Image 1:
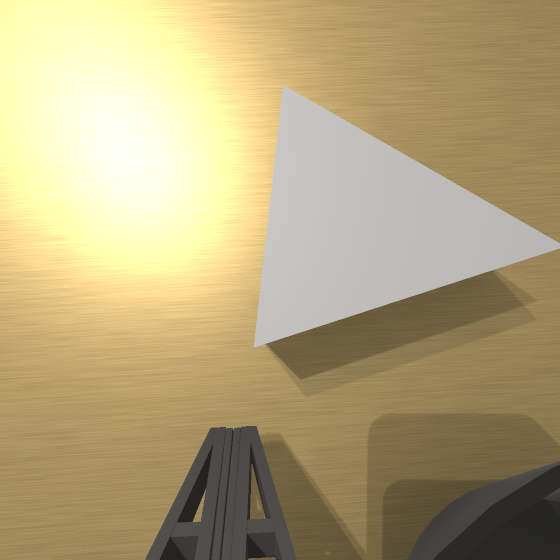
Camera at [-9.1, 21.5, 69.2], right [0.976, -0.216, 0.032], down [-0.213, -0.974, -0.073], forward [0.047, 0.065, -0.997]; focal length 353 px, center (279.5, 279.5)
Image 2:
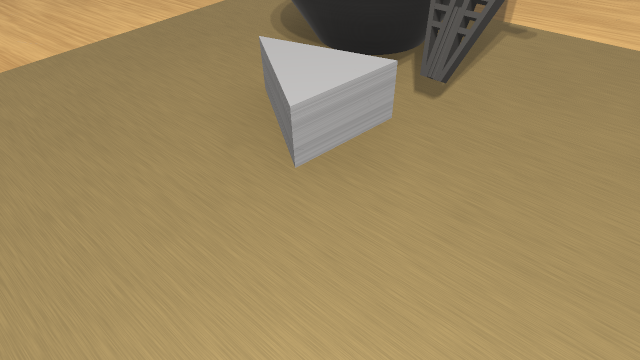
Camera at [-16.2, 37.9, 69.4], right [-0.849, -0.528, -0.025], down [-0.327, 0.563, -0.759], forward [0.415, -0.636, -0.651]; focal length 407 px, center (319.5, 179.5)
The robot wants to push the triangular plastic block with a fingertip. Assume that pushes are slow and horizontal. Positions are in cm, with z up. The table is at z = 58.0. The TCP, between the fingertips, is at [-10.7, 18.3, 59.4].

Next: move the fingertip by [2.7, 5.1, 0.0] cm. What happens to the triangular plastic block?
It slides, and turns clockwise by about 35° (seen from above).
